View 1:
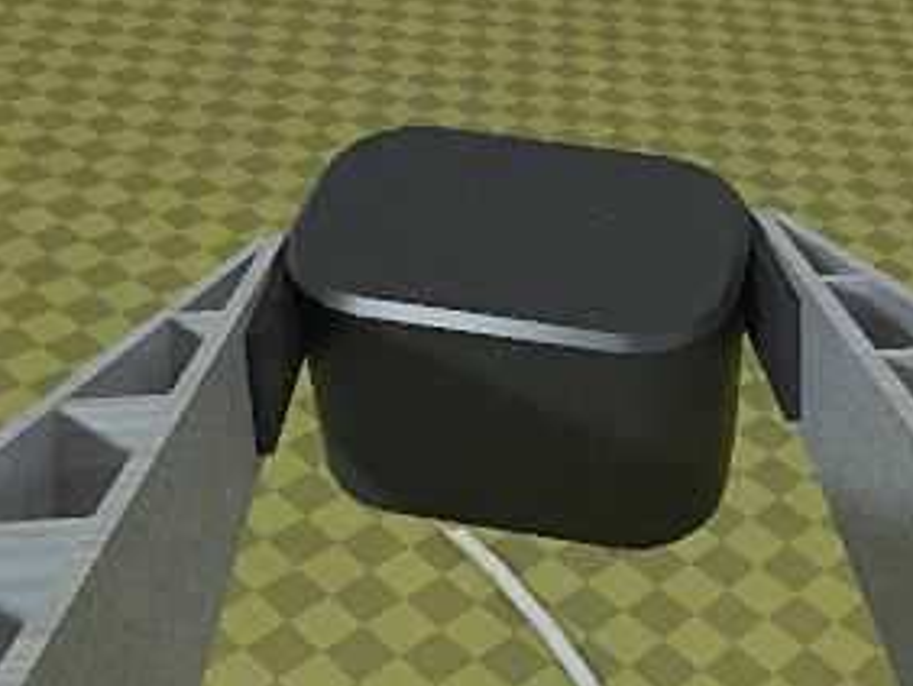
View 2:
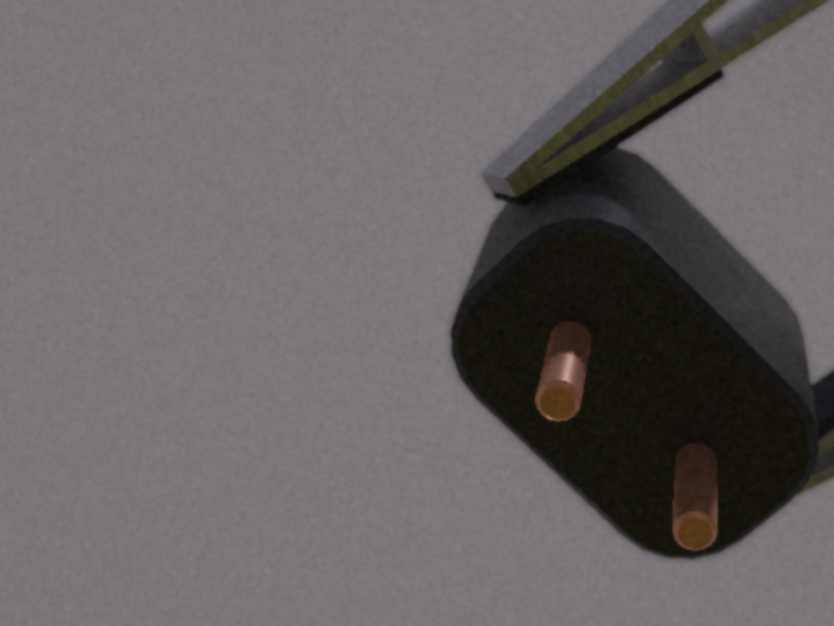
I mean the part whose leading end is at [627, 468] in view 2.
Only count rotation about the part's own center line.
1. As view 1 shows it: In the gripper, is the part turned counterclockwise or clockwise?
clockwise
